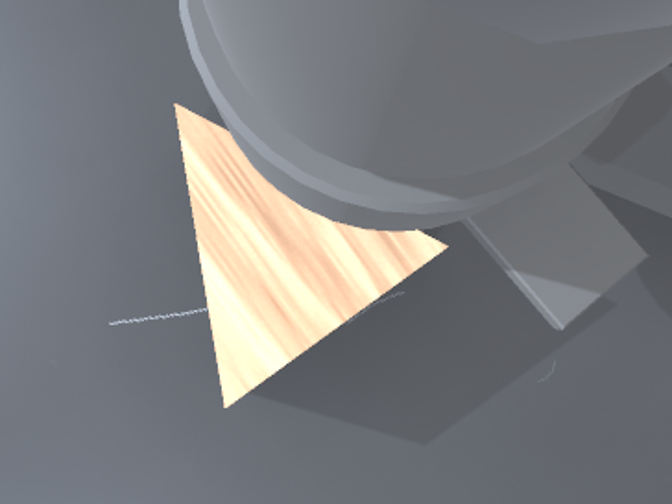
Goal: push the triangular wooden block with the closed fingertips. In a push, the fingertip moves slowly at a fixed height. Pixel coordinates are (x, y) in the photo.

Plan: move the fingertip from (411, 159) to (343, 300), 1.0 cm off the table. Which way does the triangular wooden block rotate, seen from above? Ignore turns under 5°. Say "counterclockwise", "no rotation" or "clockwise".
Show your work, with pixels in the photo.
In the photo, it goes mostly down.
The center of mass is at (285, 255).
The push's line passes right of the center of mass.
Pushing down, right of the center of mass, turns it clockwise.
Answer: clockwise
